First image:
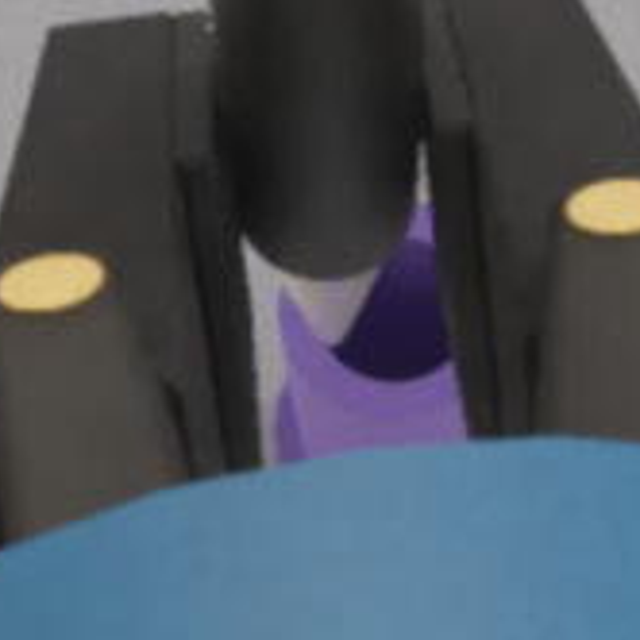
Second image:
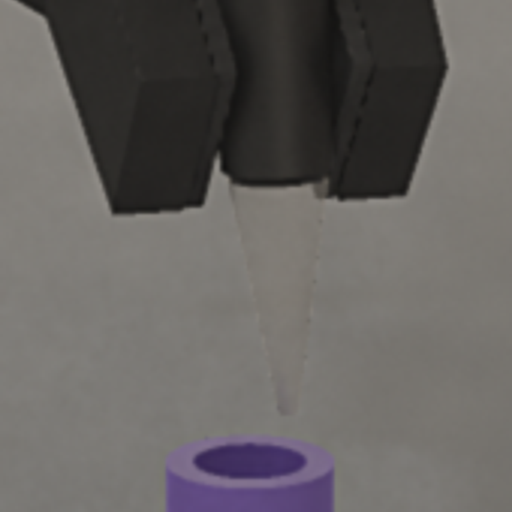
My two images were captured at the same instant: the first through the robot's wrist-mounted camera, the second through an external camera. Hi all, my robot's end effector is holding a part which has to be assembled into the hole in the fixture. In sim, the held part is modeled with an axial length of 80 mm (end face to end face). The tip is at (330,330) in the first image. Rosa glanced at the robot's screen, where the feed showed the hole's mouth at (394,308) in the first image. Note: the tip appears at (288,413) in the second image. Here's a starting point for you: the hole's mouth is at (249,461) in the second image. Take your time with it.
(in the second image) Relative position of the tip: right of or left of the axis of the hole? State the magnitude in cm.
Right, 0.36 cm
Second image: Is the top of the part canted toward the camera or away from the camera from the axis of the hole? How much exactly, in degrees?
Away, 2°
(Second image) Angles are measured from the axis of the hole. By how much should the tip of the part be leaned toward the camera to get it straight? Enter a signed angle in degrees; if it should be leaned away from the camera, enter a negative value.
-2°
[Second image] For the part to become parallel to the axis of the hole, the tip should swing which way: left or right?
Left
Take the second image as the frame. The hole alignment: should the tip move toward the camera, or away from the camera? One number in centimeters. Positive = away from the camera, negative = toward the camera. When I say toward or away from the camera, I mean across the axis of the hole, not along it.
-0.35
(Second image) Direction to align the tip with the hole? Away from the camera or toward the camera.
Toward
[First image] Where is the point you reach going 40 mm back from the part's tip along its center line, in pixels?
(321,75)
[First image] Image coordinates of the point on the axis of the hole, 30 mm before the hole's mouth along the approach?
(376,113)
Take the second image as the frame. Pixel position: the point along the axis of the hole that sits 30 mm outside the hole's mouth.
(250,146)
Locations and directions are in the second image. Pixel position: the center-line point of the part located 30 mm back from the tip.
(274,98)
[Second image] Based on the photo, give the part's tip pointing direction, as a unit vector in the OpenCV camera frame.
[0.04, 0.97, 0.23]
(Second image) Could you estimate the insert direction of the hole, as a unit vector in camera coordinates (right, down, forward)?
[-0.01, 0.97, 0.25]
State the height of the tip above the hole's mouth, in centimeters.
0.36 cm
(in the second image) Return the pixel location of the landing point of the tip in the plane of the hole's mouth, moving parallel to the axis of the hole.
(288,449)
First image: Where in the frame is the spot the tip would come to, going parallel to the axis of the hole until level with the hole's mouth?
(333,350)
